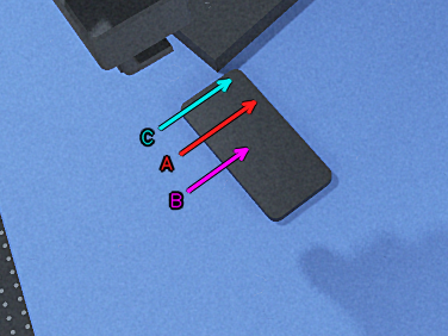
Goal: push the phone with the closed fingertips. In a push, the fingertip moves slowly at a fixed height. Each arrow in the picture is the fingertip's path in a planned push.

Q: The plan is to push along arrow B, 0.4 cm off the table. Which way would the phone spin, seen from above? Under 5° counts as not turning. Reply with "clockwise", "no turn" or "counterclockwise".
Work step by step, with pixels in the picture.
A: The push goes from [188, 190] to [246, 149].
In the picture, it goes mostly right.
The center of mass is at [255, 143].
The push's line passes through the center of mass.
Pushing right, through the center of mass, slides it with almost no turn.
Answer: no turn
